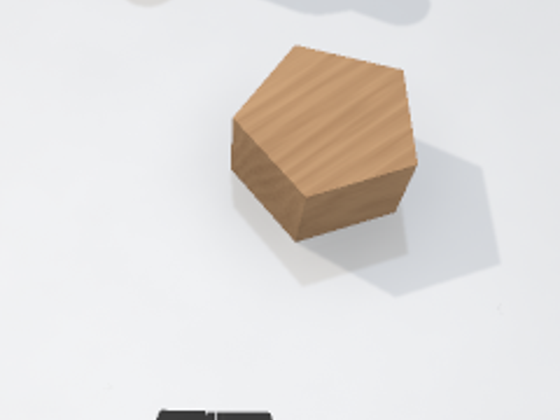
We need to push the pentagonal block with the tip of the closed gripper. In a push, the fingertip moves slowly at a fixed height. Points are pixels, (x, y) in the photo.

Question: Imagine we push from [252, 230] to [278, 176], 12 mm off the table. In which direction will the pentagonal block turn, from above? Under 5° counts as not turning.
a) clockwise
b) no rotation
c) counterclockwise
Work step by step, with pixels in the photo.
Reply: In the photo, it goes mostly up.
The center of mass is at [323, 143]. Projected to the push's height, it's at [321, 152].
The push's line passes left of the center of mass.
Pushing up, left of the center of mass, turns it clockwise.
Answer: a
